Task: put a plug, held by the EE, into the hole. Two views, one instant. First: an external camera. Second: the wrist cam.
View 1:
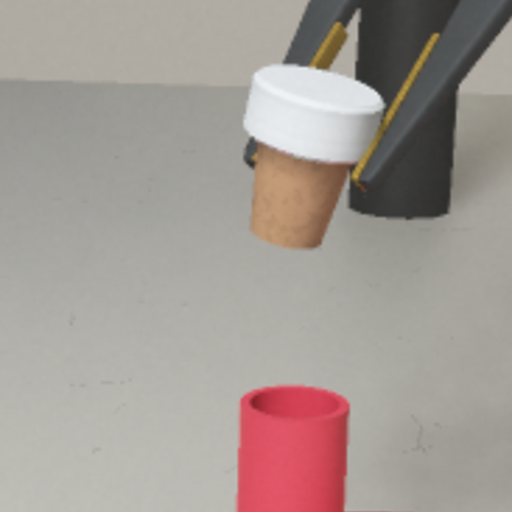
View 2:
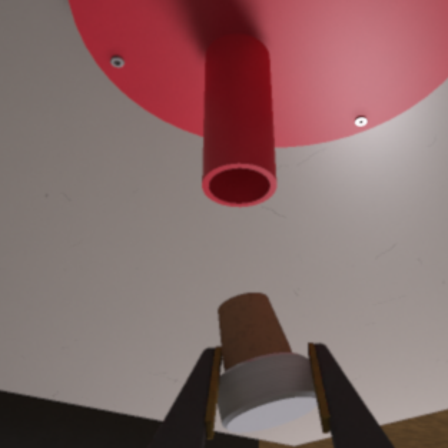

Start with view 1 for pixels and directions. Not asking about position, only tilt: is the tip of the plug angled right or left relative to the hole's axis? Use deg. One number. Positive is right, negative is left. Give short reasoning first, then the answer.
Tip at [285, 234]
30 mm back along its center line: [318, 92]
If it were straight, that would be at [291, 84]
The difference has a component of 27.8 px right
At about 5.18 px/mm, that's 27.8 / 5.18 = 5.4 mm
Its tail end leans asin(5.4 / 30) = 10° that way, so its tip points left
Final answer: -10

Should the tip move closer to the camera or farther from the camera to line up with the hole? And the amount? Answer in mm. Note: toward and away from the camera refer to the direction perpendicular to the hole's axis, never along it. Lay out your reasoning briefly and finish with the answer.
View 1: tip at [285, 234], hole at [294, 402]
View 2: tip at [243, 305], hole at [239, 186]
Let g be the gap along the axis, d the offset away from view 1's camera, and s the offset to the right in view 1
s ≈ -3.1 mm
In view 1 it looks 33.3 mm out along the axis: 0.94 g + 0.33 d = 33.3
In view 2 it looks 33.0 mm out along the axis: 0.81 g - 0.44 d - 0.38 s = 33.0
Solving: g = 36.9 mm, d = -4.3 mm
Final answer: farther, 4.3 mm

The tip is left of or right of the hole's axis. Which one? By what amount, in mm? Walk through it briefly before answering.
Tip at [285, 234], hole at [294, 402]
Gap along the axis ≈ 36.8 mm
Pushed straight in, it lands at [279, 409]
Its miss has a component of 14.9 px left
Scale that way ≈ 4.87 px/mm
Offset = 14.9 / 4.87 = 3.1 mm
Final answer: left, 3.1 mm

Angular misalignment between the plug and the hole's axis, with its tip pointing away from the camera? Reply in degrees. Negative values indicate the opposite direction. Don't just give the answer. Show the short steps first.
If it were straight, the plug would be seen about 77° from end-on
It's seen about 70° from end-on
Its tail end leans 77 - 70 = 7° closer to the camera, so its tip points farther from the camera
Final answer: +7
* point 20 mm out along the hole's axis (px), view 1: [298, 310]
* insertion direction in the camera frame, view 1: [-0.04, 0.97, 0.22]
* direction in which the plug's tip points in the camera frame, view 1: [-0.22, 0.91, 0.34]
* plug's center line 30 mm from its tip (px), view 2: [271, 409]
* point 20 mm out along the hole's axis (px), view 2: [240, 243]
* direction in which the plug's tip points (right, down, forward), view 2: [-0.27, -0.82, 0.51]
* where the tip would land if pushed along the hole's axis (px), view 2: [241, 196]

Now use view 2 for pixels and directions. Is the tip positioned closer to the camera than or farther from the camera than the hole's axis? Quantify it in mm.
farther, 5.2 mm

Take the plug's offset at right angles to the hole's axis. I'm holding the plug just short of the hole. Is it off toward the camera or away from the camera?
It's off away from the camera.

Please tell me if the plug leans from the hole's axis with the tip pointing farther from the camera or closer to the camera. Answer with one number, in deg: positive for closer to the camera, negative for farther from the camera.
-1

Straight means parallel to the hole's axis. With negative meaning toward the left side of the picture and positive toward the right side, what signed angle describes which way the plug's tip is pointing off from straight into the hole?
-13°
